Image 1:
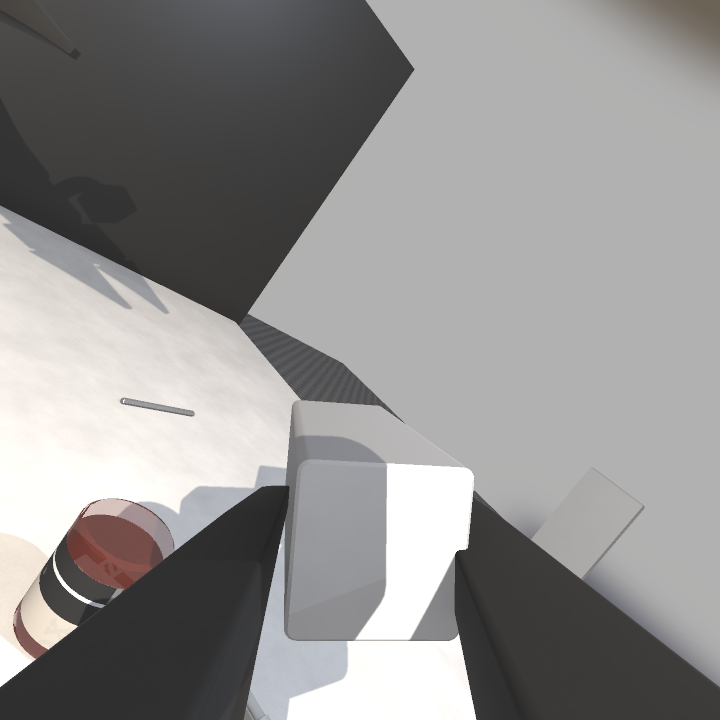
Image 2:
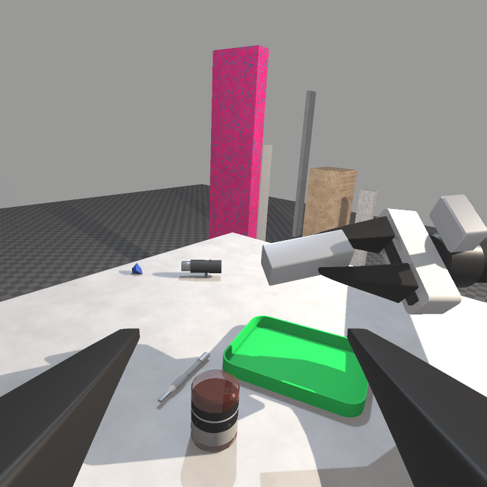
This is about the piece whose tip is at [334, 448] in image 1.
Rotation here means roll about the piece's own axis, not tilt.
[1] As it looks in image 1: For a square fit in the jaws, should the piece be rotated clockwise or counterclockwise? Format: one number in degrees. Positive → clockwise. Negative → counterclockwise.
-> -5

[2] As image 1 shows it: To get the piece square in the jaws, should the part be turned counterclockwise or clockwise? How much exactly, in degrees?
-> 5° counterclockwise

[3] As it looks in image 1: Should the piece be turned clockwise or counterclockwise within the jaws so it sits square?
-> Counterclockwise
